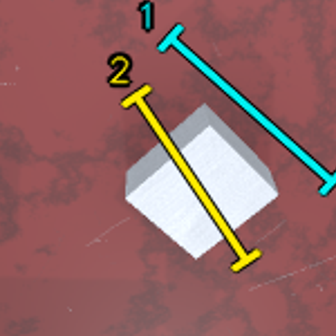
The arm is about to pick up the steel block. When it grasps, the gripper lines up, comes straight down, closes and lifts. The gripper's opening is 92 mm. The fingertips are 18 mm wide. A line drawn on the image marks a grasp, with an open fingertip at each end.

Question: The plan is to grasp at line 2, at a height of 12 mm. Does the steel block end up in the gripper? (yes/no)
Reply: yes
